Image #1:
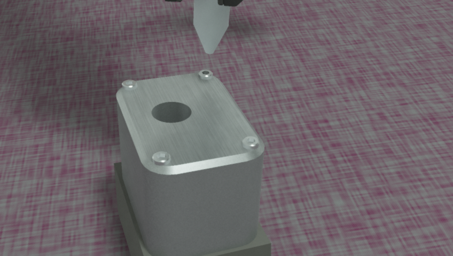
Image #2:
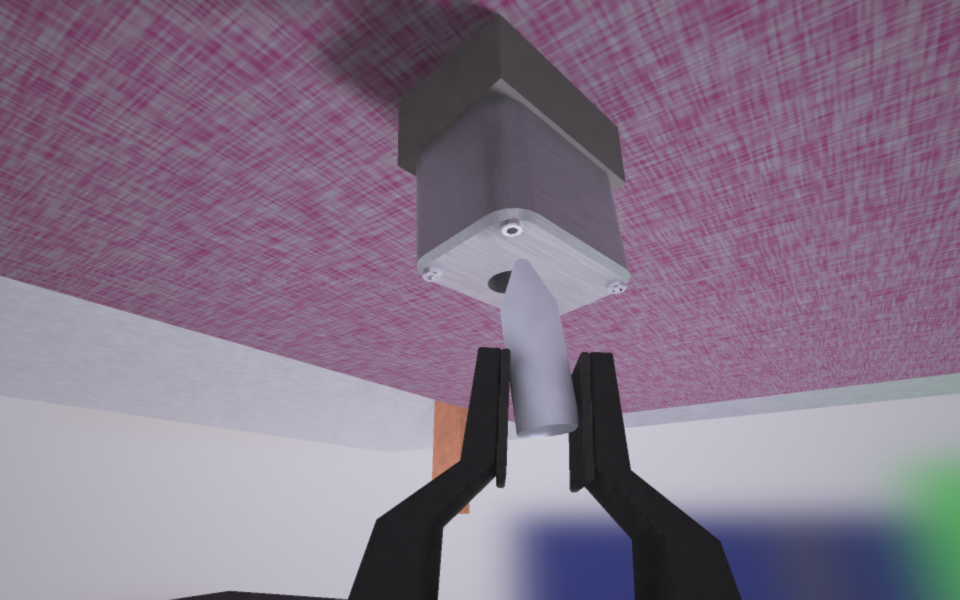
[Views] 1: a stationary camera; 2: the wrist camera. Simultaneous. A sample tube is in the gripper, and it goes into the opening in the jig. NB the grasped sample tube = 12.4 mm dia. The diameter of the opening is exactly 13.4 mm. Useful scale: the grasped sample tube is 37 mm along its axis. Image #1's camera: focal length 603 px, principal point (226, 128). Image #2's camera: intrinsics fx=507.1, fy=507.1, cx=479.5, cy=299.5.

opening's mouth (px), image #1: (171, 112)
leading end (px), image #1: (209, 51)
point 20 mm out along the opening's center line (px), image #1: (170, 58)
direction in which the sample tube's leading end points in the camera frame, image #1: [-0.06, 0.81, 0.59]
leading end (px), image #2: (521, 262)
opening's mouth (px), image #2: (511, 282)
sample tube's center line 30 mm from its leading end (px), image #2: (542, 393)
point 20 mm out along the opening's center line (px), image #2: (517, 348)
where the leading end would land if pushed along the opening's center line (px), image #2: (517, 224)
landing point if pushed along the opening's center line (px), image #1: (208, 77)

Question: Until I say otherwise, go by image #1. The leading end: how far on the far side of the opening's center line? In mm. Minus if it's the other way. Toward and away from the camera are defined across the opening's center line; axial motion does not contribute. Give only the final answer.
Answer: +25

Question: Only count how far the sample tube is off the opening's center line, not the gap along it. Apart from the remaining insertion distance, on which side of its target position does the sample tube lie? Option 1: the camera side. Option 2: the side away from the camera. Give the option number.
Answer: 2

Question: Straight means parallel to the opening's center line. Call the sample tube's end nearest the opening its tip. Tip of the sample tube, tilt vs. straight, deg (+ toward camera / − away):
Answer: -3°

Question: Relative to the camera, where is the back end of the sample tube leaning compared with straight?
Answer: Toward the camera
